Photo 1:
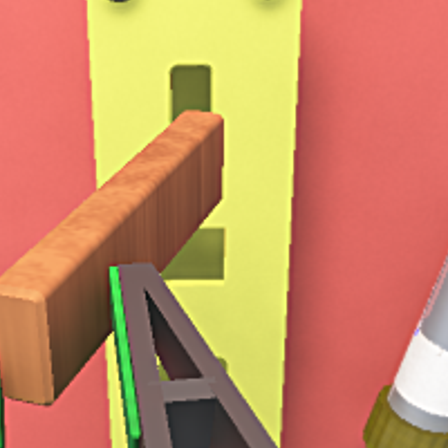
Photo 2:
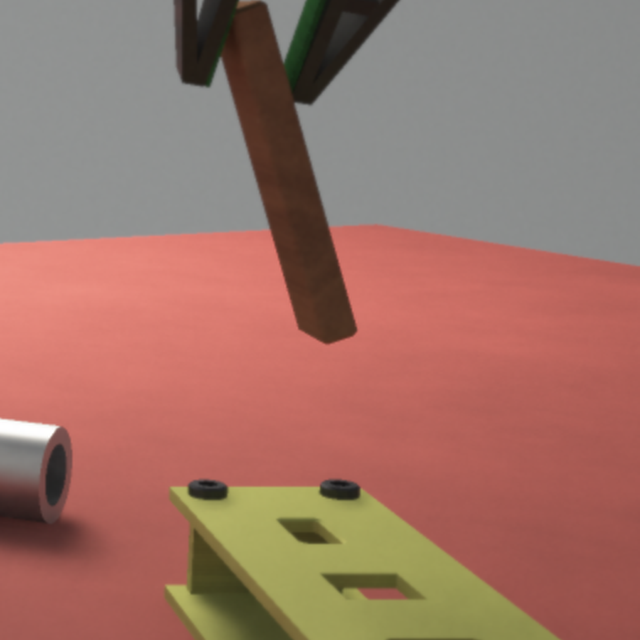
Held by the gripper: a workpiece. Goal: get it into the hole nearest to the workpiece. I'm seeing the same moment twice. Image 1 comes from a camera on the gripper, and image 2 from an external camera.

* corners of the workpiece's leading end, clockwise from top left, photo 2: (303, 331), (330, 322), (355, 335), (326, 345)
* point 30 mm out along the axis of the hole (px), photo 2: (321, 354)
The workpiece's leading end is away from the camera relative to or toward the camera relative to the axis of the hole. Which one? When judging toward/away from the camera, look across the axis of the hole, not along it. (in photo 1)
toward
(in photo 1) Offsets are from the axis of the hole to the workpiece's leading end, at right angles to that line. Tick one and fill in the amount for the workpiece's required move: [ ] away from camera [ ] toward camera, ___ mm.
Away from camera, 3 mm
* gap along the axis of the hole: 33 mm
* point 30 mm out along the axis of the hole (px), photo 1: (190, 169)
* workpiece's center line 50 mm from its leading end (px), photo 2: (246, 43)
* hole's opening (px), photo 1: (191, 107)
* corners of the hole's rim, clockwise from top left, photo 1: (170, 66), (212, 65), (211, 145), (171, 146)
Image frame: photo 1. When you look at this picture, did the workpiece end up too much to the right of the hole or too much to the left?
right
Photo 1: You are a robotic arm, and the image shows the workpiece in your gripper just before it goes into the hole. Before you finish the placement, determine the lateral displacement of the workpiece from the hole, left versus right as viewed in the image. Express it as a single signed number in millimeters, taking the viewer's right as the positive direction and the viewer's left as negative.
+2 mm
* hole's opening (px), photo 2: (310, 530)
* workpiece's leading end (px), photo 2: (328, 333)
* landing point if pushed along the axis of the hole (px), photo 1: (202, 88)
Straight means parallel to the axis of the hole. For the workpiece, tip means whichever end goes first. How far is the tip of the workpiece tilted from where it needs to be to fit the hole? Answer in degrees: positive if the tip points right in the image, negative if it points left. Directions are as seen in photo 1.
+19°
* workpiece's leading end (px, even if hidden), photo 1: (204, 155)
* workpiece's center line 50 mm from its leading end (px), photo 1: (47, 319)
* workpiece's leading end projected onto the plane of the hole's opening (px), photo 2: (316, 524)
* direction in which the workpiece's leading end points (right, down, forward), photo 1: [0.38, -0.48, 0.79]
